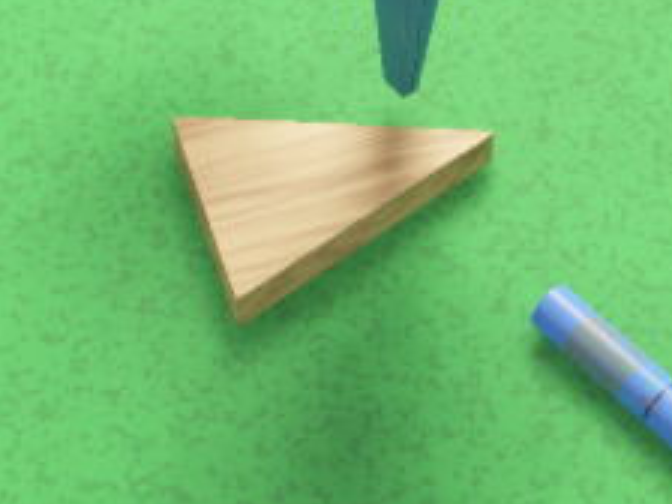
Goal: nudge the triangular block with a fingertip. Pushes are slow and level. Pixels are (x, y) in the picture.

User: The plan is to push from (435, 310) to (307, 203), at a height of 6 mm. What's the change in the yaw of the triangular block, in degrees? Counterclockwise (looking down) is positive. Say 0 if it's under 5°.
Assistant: 0
